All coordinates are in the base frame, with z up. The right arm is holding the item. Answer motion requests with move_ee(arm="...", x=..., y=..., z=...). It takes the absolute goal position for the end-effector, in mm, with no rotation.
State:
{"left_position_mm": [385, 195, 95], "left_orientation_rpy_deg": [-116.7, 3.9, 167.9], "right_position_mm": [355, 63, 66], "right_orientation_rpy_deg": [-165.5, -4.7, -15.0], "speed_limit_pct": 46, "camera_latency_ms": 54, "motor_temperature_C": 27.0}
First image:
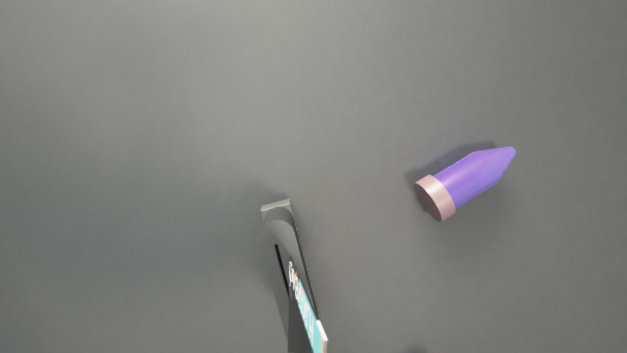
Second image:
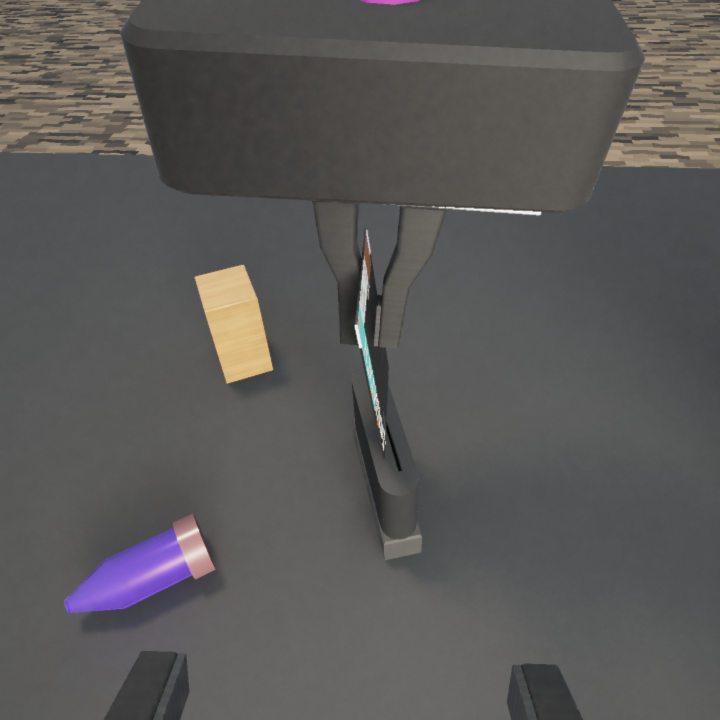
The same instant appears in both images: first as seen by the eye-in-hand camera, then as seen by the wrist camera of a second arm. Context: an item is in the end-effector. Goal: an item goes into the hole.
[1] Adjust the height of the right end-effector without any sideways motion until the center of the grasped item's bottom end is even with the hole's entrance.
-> move_ee(arm="right", x=355, y=63, z=64)
